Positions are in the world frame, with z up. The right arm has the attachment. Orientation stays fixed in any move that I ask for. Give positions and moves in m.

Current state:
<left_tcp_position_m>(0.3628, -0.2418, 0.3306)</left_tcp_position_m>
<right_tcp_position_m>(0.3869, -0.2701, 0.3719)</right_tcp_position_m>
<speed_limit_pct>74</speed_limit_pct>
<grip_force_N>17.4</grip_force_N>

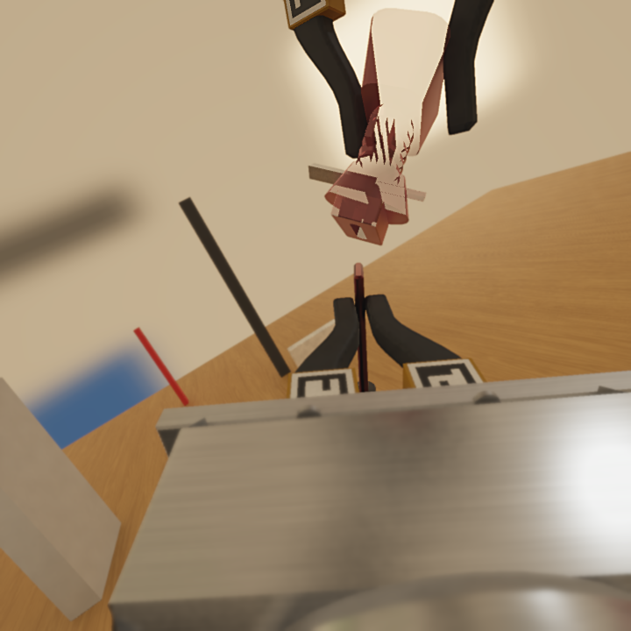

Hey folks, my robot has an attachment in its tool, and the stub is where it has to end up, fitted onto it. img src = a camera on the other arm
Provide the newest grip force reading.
17.4 N
